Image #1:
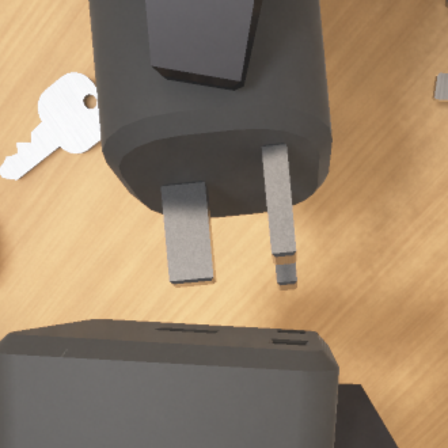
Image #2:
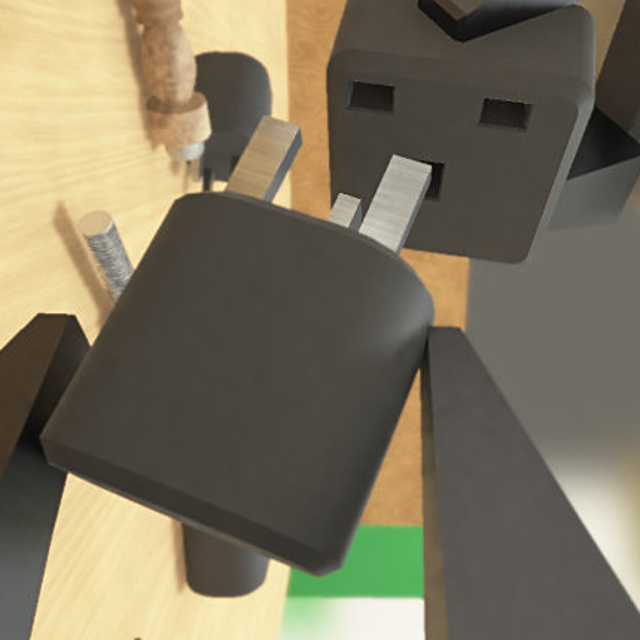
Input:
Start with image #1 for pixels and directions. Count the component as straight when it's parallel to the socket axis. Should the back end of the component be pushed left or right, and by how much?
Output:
Right, 7°

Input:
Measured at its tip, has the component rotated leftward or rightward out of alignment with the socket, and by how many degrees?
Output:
Rightward, 7°

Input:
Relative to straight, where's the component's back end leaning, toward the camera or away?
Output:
It's leaning away from the camera.

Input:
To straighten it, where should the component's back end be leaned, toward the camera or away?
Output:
It should be leaned toward the camera.

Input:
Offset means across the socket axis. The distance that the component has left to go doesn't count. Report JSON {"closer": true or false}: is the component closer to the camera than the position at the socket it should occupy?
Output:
{"closer": false}
